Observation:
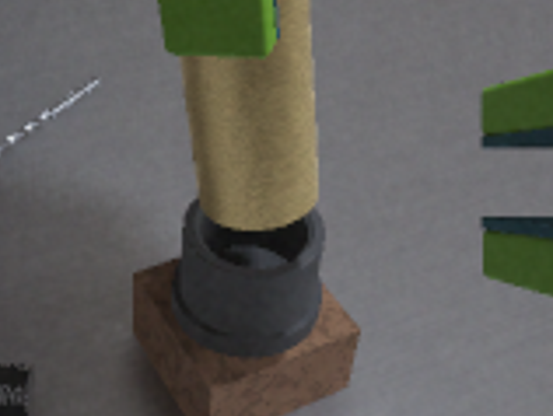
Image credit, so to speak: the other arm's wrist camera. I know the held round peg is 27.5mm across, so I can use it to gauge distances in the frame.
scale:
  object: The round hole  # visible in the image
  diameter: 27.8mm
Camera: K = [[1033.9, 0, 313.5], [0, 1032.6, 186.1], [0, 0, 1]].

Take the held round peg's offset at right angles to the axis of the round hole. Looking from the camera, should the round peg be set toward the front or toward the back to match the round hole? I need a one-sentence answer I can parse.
It should be set toward the back.
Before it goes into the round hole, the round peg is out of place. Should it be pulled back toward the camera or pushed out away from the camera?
Pushed out
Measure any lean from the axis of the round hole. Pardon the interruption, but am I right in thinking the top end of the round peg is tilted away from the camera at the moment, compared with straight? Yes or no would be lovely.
Yes
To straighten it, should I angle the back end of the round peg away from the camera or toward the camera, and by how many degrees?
Toward the camera, 4.0 degrees
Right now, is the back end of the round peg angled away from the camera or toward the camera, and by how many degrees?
Away from the camera, 4.0 degrees
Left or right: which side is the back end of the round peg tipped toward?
Left
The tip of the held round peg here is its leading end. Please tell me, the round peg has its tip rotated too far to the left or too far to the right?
Too far to the right.
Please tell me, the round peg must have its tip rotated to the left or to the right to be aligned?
To the left.
